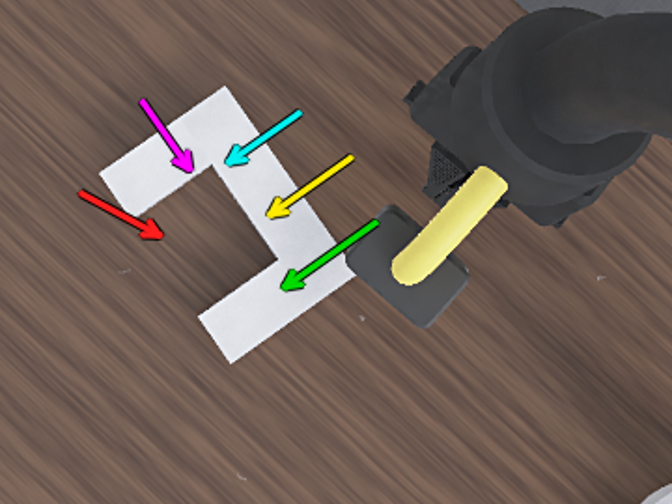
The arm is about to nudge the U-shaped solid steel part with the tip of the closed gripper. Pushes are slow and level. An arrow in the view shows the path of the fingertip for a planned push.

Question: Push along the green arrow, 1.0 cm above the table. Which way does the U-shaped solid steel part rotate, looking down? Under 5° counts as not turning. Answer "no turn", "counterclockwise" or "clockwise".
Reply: clockwise
